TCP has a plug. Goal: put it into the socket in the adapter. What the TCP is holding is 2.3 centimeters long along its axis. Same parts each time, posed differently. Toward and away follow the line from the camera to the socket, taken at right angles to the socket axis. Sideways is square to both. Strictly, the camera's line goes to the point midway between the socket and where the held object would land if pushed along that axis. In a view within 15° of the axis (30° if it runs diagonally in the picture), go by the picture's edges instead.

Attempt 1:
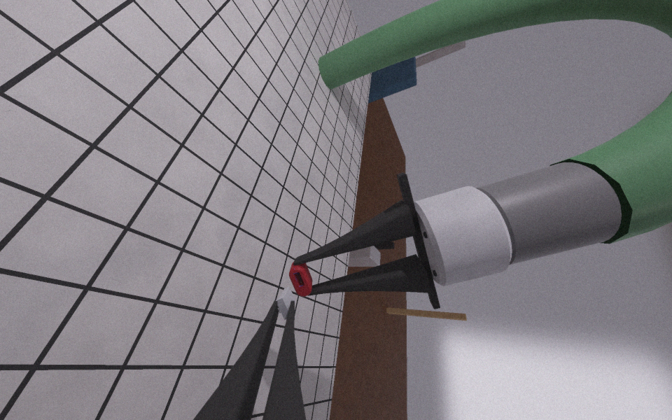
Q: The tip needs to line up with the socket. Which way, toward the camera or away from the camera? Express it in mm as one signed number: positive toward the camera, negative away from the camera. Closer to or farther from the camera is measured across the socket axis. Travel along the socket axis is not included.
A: +1.2

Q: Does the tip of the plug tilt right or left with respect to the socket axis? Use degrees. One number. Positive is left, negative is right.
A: -5

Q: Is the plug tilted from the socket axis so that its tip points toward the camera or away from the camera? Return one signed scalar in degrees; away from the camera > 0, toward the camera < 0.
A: +11

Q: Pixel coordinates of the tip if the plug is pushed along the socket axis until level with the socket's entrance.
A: (293, 279)

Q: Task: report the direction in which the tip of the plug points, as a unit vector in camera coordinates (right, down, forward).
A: [0.00, -0.04, 1.00]

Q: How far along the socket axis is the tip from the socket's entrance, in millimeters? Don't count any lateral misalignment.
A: 21.9 mm

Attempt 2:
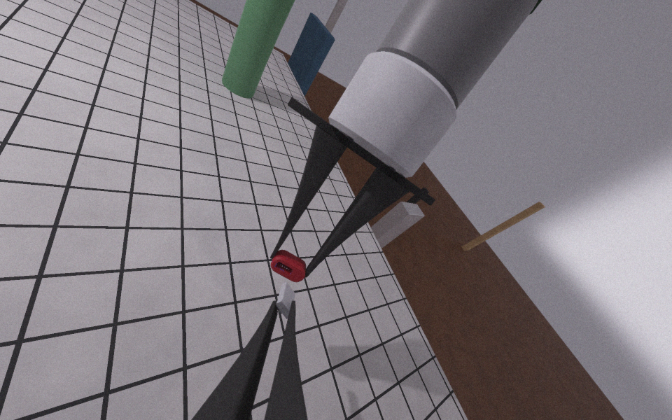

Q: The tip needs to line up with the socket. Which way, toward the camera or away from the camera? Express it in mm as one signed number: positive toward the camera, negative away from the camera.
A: +11.5

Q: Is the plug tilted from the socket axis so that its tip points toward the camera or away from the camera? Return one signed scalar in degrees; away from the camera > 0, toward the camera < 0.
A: -6

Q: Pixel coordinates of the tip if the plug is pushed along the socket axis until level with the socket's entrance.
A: (290, 282)

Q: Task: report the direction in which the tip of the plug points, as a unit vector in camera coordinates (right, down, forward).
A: [-0.06, -0.31, 0.95]

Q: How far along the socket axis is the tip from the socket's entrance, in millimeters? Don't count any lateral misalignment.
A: 9.1 mm

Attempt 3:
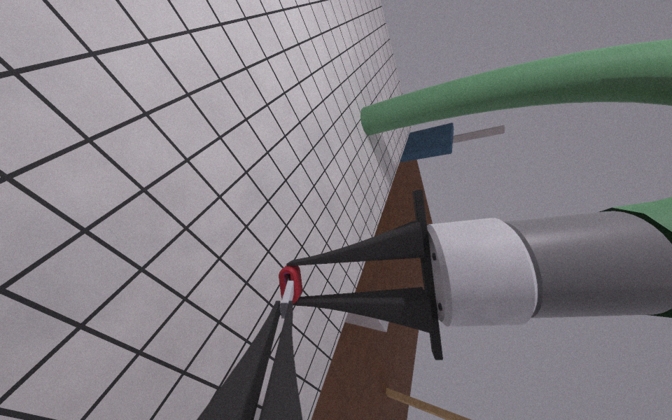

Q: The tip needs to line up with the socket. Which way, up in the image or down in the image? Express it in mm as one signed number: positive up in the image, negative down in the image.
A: +1.6

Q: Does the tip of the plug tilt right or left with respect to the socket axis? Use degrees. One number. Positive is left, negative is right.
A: +4

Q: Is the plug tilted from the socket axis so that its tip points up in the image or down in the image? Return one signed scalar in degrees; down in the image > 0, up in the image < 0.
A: -22

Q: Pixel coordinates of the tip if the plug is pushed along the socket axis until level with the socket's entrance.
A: (292, 284)

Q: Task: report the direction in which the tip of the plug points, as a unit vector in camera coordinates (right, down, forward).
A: [0.00, -0.40, 0.92]

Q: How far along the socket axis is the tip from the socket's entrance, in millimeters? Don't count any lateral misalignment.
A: 5.6 mm

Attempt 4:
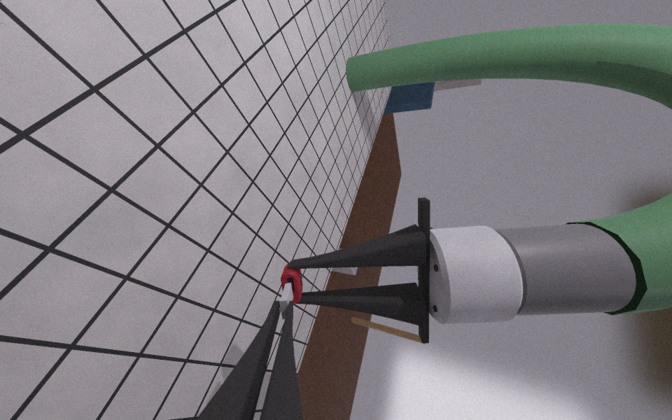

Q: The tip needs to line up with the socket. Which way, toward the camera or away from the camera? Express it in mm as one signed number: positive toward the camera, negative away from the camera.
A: +0.3

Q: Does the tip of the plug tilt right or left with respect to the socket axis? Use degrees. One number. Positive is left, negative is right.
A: 0

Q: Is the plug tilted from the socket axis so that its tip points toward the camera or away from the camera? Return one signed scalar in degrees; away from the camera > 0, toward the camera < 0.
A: 0

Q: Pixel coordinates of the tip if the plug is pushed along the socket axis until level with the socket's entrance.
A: (290, 285)

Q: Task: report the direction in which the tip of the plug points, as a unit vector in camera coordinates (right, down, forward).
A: [-0.05, -0.25, 0.97]

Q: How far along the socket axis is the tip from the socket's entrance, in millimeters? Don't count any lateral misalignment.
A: 6.6 mm

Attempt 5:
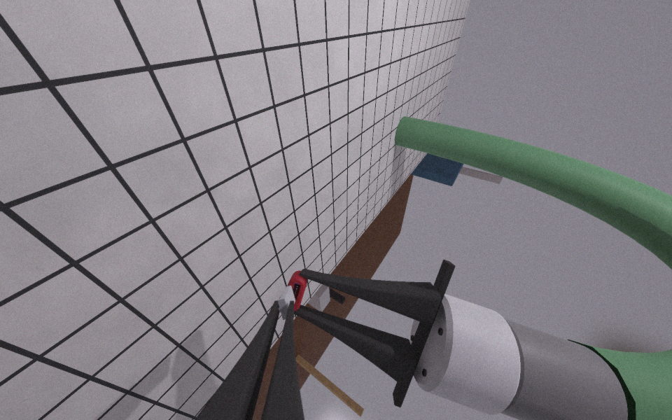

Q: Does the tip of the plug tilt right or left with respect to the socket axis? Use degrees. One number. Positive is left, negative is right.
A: -1

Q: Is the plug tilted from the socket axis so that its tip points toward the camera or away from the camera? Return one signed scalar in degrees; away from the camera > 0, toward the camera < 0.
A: +1

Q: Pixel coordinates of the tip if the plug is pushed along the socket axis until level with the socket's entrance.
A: (291, 290)

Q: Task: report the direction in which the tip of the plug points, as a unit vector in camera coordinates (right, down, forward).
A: [0.01, -0.10, 0.99]

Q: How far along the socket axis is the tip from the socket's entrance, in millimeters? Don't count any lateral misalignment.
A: 5.0 mm

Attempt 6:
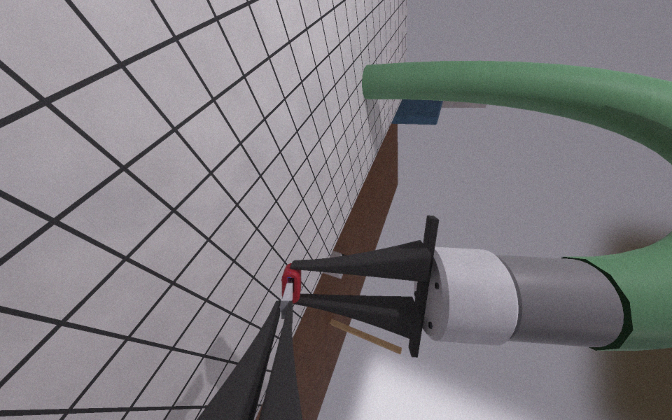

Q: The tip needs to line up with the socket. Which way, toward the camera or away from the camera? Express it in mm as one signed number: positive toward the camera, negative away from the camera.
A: 0.0

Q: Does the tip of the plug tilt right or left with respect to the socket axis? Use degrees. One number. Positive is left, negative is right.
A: 0

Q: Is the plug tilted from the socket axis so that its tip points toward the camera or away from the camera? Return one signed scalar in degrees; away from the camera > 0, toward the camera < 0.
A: 0

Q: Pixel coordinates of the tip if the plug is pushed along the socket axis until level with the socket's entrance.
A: (290, 285)

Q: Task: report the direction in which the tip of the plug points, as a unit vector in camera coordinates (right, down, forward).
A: [-0.05, -0.25, 0.97]

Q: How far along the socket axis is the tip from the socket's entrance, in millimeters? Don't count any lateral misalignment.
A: 6.7 mm

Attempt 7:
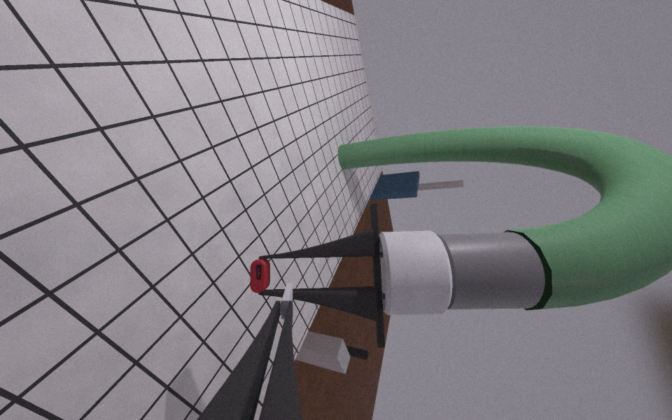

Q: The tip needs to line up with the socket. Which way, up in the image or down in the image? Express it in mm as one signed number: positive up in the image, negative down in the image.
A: +9.7

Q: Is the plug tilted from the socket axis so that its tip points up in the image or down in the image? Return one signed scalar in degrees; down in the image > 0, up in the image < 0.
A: -22

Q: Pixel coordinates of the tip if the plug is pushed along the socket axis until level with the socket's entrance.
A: (294, 283)

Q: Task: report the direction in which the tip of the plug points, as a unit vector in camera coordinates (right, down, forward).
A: [-0.05, -0.25, 0.97]

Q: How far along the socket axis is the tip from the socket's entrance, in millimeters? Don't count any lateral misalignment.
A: Unclear at this size: about 10 to 34 mm. A closer look would settle it.

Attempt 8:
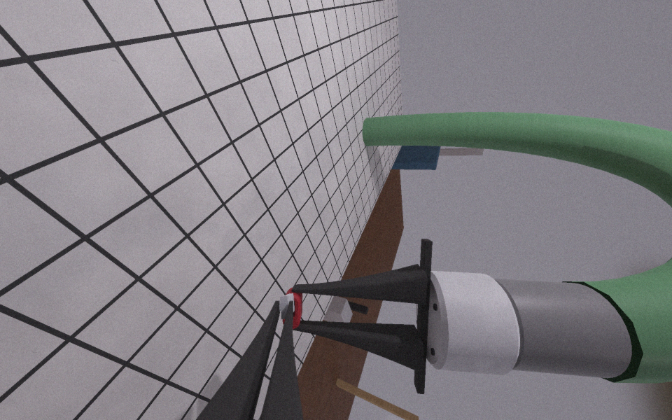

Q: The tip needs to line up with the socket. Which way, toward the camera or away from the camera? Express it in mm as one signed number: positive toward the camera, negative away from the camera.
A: -9.4

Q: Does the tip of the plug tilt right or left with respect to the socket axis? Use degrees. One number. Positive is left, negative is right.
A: -8

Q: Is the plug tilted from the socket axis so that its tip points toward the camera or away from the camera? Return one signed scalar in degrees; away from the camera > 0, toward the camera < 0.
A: +15

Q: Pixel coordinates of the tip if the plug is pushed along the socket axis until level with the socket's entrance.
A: (292, 297)

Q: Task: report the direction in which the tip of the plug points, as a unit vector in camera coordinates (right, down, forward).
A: [0.01, 0.24, 0.97]

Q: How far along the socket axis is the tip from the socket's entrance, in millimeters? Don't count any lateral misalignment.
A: 9.0 mm
